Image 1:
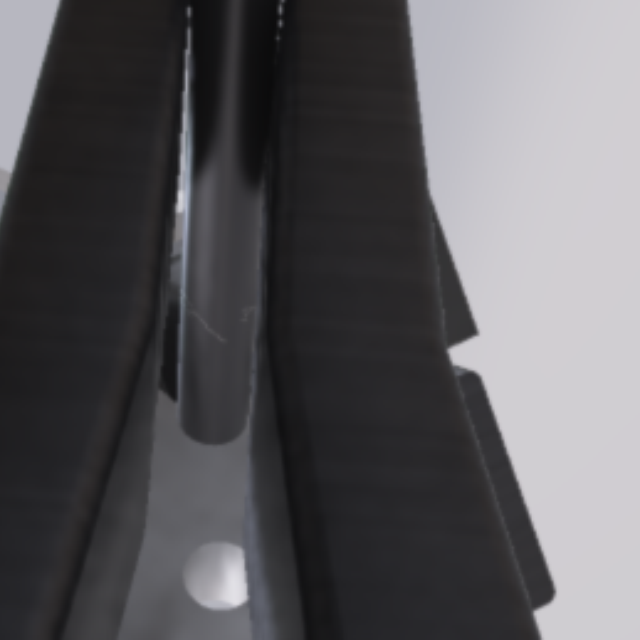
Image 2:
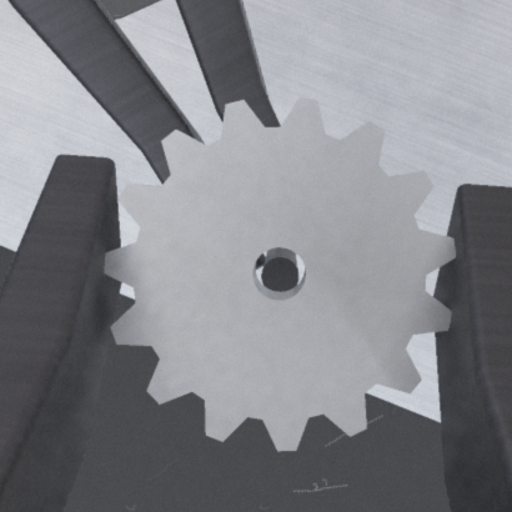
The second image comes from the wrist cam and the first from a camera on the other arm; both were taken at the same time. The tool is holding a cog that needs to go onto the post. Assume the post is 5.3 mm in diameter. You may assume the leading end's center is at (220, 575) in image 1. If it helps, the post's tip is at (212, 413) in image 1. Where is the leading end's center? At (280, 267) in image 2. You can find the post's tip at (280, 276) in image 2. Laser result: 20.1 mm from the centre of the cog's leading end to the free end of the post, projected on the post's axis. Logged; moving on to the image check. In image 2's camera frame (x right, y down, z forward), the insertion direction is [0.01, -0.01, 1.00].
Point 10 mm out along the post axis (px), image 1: (209, 483)
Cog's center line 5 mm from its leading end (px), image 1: (217, 604)
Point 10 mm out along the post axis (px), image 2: (279, 282)
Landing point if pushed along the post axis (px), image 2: (280, 257)
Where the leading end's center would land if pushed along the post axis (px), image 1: (229, 442)
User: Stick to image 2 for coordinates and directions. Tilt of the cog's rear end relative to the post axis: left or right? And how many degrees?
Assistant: 0°
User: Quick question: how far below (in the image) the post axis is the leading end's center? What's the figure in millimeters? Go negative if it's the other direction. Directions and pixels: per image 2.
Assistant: -2.7
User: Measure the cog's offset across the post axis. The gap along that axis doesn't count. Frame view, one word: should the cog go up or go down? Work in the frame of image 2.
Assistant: down
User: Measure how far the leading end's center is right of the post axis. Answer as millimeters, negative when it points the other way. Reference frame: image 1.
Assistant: 1.3
